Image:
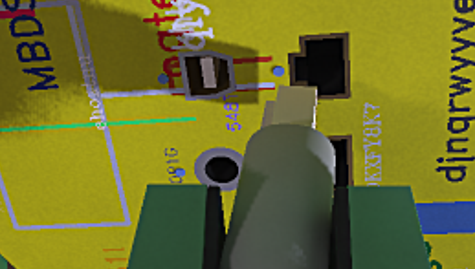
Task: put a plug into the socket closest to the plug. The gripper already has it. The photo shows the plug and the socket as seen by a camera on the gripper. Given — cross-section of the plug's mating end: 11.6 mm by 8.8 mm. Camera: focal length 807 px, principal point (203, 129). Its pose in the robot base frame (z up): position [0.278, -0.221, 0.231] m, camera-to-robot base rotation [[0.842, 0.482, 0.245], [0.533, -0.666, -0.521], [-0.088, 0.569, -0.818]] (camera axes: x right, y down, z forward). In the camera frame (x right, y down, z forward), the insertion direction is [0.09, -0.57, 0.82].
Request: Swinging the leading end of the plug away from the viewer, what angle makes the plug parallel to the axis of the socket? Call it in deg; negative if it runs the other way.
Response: +0.1

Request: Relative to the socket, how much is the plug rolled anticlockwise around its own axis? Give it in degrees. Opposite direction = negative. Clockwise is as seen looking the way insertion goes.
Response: -4.4

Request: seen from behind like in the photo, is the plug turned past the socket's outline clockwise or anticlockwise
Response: clockwise

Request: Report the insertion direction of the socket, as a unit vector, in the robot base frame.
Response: [0.00, 0.00, -1.00]

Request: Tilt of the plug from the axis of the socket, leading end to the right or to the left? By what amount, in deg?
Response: right, 4.9 degrees

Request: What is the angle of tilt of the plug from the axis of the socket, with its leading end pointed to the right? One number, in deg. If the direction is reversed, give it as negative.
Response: +4.9

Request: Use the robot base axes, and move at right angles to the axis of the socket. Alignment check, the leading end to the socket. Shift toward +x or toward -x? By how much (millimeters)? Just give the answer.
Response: +x, 1.3 mm

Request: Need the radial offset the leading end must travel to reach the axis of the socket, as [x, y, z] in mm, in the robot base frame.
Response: [1.3, 6.8, 0.0]

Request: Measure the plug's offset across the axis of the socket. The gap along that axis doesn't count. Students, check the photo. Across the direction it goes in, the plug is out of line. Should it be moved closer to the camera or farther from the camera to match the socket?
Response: Closer

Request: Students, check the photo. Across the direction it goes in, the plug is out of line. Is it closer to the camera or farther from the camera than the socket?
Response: Farther

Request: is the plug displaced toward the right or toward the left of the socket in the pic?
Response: toward the left

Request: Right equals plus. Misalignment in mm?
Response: -5.3 mm
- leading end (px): (297, 113)
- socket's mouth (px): (325, 67)
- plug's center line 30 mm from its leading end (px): (281, 226)
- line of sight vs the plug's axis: 34.1 degrees
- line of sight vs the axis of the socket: 30.4 degrees
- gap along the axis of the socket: 7.9 mm
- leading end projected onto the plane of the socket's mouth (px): (297, 89)
